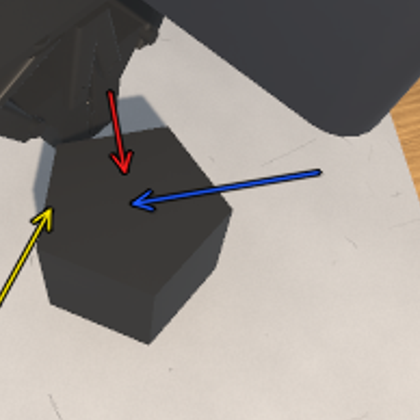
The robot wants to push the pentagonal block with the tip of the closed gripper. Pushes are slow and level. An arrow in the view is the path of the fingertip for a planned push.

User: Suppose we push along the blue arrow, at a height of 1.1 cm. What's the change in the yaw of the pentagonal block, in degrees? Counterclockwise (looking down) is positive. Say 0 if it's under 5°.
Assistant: 18

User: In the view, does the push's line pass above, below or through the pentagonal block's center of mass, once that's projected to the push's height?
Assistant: Above it

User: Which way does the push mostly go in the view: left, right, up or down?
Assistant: left

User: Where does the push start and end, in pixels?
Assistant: From (318, 172) to (134, 203)
